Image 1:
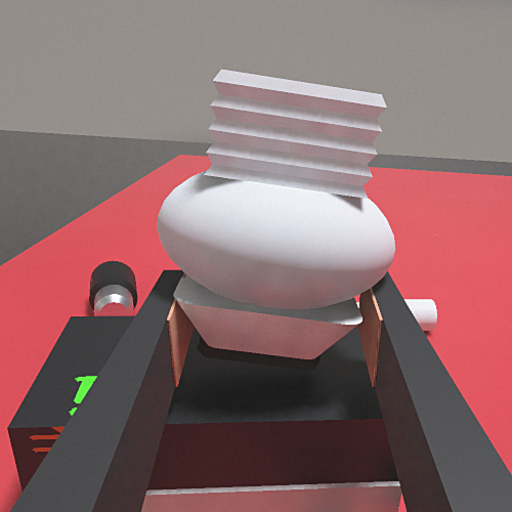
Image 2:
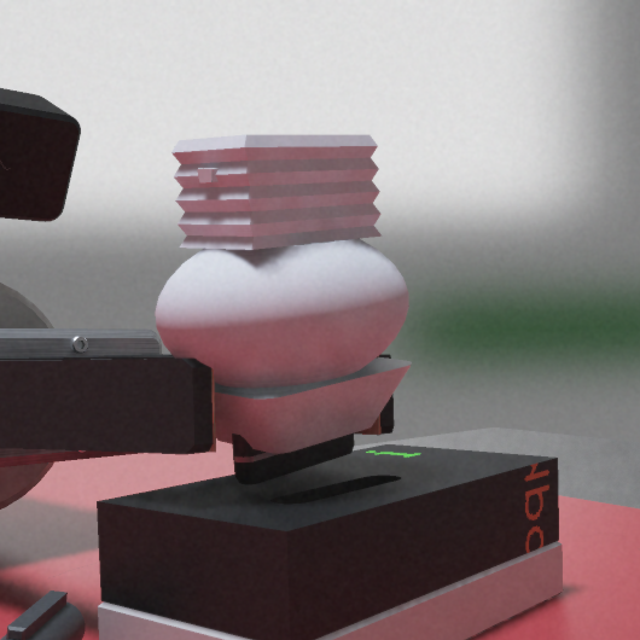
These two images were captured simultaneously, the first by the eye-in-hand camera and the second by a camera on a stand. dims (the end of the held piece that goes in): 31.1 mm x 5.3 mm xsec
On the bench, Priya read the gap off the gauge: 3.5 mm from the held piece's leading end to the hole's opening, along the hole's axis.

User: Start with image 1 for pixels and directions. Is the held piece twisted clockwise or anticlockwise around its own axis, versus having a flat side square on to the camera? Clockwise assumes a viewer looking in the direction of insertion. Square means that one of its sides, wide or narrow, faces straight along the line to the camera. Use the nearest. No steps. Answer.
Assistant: anticlockwise
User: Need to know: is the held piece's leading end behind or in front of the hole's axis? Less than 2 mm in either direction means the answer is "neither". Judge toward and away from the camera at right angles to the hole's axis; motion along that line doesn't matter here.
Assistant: in front
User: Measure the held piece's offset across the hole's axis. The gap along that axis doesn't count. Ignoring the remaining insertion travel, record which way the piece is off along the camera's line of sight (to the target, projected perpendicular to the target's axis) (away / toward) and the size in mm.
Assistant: Toward, 12 mm
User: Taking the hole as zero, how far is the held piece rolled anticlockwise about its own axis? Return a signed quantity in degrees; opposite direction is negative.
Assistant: -5
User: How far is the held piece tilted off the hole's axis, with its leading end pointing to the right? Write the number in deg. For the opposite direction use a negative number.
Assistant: -6
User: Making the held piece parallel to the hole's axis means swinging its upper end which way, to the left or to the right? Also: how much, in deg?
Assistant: 6° left
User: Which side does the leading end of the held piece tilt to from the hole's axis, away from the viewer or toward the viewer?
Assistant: toward
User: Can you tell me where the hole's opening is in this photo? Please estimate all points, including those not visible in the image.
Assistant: (259, 345)
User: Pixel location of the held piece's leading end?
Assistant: (258, 359)
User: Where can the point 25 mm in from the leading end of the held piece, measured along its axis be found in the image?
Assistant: (272, 267)
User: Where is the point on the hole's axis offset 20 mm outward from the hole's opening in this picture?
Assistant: (261, 280)
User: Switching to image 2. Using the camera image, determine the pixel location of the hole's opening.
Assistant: (339, 488)
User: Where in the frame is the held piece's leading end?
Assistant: (297, 466)
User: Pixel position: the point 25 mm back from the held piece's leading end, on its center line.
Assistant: (290, 347)
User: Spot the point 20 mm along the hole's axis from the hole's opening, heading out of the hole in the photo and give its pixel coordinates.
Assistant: (336, 388)
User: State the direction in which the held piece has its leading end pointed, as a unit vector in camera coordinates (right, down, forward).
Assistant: [0.04, 0.98, 0.19]
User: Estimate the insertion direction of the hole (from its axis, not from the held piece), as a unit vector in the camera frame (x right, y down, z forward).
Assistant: [0.02, 1.00, 0.07]
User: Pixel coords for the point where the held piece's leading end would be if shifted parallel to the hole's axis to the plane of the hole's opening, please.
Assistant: (298, 482)
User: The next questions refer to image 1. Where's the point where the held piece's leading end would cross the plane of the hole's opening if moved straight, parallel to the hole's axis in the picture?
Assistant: (258, 370)
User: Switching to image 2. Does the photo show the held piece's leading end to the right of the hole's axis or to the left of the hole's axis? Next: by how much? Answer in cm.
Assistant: 0.8 cm left
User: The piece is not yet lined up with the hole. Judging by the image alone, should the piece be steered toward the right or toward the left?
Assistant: Toward the right
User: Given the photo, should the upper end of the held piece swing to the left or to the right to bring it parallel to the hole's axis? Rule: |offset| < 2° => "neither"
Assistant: neither
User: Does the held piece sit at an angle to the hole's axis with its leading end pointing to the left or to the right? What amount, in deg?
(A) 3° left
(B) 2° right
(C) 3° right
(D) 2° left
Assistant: B
